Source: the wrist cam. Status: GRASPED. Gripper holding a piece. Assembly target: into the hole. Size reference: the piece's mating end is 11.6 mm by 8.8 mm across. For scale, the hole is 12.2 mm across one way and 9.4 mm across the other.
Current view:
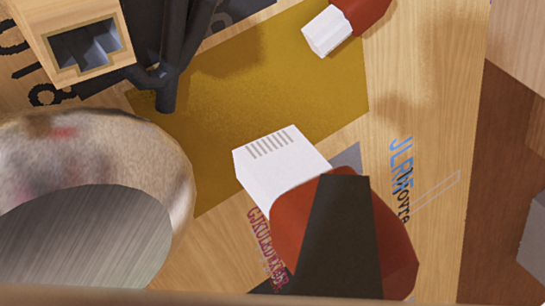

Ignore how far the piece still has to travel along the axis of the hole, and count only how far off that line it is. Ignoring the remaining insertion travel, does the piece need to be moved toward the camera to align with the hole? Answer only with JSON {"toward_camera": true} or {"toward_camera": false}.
{"toward_camera": true}
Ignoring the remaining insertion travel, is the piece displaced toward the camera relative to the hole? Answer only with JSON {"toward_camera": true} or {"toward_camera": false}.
{"toward_camera": false}
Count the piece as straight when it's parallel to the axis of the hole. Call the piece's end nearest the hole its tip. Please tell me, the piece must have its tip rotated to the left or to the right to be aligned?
To the left.
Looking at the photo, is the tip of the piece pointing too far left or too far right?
It's pointing too far right.
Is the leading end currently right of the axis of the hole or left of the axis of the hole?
right
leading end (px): [264, 150]
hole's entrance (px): [86, 43]
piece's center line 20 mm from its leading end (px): [328, 227]
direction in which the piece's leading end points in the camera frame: [-0.58, -0.61, 0.54]
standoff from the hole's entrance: 39.0 mm
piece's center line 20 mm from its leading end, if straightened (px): [331, 225]
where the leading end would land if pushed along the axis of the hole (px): [167, 42]
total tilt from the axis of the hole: 2 degrees
